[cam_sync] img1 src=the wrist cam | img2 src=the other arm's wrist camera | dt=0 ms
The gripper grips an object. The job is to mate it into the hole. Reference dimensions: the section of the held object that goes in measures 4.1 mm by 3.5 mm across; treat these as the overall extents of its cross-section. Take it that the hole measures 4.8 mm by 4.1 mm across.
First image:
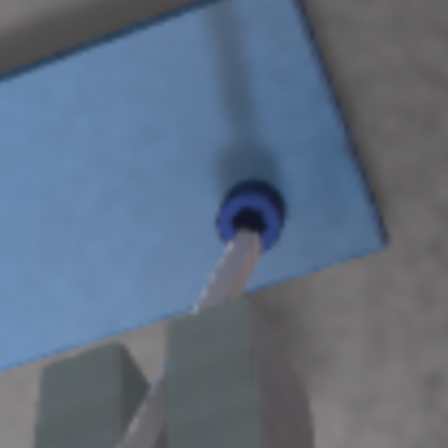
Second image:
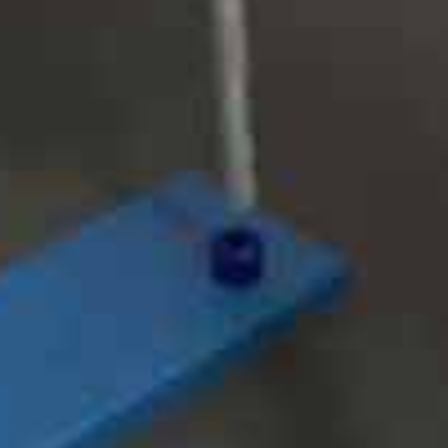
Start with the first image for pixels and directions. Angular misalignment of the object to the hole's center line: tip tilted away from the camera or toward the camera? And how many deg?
Away, 1 degree
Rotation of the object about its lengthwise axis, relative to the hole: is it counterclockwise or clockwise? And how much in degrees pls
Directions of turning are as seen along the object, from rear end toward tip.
Unclear from this view: probably between 6 degrees clockwise and 26 degrees counterclockwise. A closer look or another angle would help.
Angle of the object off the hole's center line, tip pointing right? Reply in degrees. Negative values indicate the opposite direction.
2
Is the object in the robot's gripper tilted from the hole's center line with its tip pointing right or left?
Right
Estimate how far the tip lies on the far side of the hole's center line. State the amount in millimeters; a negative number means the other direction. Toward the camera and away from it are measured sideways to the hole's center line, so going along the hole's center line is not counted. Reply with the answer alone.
0.5
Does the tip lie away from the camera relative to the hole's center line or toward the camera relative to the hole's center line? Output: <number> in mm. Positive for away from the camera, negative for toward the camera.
0.5
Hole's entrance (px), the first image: (249,224)
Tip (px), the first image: (246,245)
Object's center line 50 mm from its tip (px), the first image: (166,407)
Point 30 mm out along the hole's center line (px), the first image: (216,308)
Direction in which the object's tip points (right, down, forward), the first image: [0.19, -0.25, 0.95]
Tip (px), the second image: (240,205)
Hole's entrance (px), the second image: (236,240)
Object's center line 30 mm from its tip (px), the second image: (226,13)
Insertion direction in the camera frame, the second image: [0.01, 0.83, 0.56]
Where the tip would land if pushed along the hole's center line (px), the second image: (241,241)
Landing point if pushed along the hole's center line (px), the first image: (252,229)
